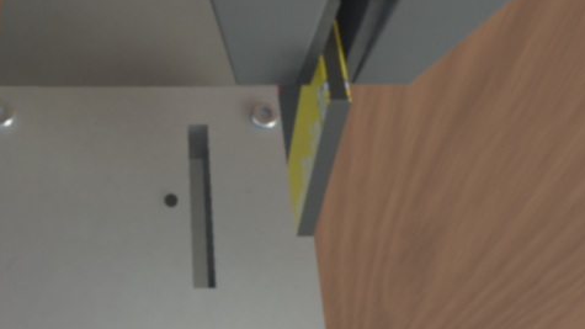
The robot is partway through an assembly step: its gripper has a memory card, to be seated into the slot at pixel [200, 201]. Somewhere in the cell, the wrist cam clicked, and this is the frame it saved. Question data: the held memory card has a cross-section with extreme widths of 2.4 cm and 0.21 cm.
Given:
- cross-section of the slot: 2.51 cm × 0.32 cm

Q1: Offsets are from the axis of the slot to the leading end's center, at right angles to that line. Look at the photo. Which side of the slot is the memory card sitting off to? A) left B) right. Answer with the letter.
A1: B
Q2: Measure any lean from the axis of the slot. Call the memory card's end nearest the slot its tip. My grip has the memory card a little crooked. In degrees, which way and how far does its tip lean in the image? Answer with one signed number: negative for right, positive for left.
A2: -4°
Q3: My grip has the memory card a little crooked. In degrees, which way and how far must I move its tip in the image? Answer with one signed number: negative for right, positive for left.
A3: 4°
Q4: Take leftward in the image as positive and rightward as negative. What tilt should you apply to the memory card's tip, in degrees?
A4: 4°
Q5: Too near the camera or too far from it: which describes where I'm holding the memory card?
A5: Too far from it.
